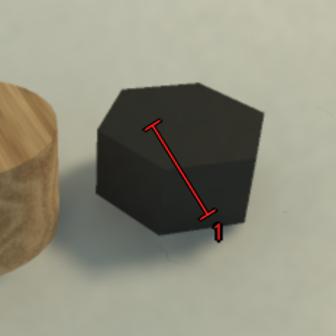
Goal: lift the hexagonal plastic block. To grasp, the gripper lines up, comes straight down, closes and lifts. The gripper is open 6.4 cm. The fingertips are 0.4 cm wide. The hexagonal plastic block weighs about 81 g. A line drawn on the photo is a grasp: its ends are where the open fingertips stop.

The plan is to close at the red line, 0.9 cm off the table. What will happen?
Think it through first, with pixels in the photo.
Open fingertips: (152, 125) and (207, 214)
Way in: clear.
The fingers overlap it by 2.1 cm from their tips.
Width at the pads: 5.8 cm
Once gripped, the pads press on it head-on.
Weight: about 81 g
Center of mass: (180, 153), 0.1 cm horizontally from the middle of where it's gripped
The pads can hold that.
Answer: It's held firmly, and lifts cleanly.
